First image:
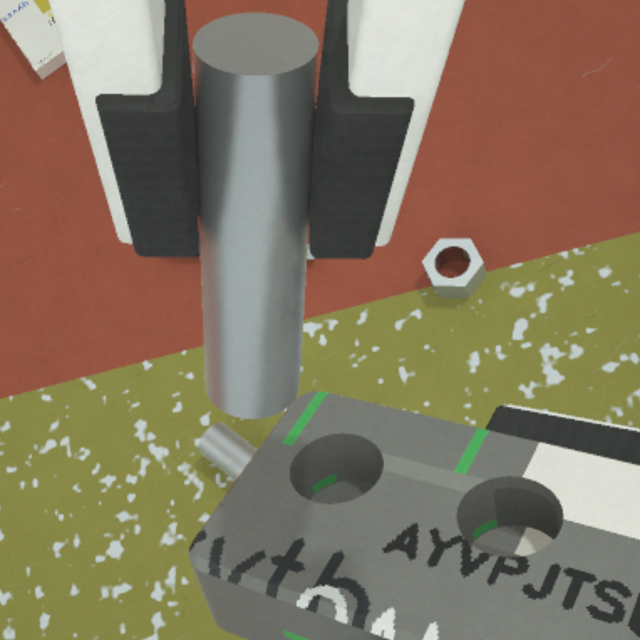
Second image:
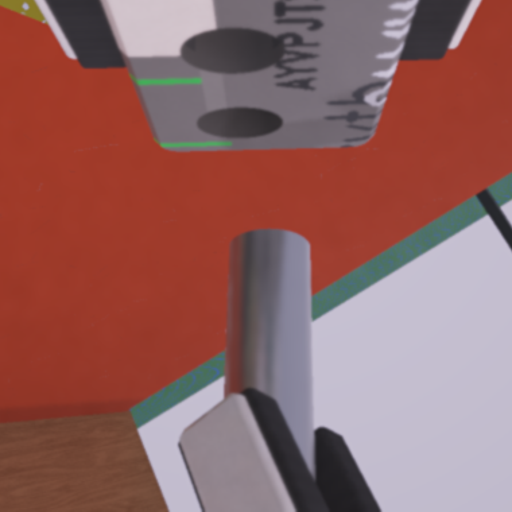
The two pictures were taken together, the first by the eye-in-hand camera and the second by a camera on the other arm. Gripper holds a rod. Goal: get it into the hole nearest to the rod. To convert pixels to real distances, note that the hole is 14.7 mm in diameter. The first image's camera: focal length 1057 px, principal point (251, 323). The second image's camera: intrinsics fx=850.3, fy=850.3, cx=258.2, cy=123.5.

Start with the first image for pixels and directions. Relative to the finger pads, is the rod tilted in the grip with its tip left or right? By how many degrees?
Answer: 0°
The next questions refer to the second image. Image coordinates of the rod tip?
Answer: (269, 247)
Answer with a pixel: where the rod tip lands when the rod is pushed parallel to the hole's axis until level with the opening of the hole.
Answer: (266, 138)
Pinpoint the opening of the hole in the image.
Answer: (239, 123)
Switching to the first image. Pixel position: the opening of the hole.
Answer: (336, 467)
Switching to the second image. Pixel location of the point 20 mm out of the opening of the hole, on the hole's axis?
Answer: (241, 239)
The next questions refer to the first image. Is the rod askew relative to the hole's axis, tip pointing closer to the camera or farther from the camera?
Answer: Farther
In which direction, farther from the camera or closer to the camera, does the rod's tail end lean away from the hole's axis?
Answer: Closer
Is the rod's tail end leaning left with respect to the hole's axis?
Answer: No
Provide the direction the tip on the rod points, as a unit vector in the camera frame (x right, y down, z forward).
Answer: [-0.01, 0.72, 0.69]
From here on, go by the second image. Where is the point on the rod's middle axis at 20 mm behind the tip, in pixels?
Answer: (268, 363)
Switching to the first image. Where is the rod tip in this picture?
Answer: (252, 383)
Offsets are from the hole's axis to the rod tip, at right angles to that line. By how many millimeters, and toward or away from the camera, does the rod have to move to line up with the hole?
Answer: 1.4 mm toward the camera.
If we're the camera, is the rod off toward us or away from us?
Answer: away from us
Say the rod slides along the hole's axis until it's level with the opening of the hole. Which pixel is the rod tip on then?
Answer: (279, 475)
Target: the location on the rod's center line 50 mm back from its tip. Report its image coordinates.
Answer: (255, 78)
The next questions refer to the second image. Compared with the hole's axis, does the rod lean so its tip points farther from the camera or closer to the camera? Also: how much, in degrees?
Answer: Farther, 14°
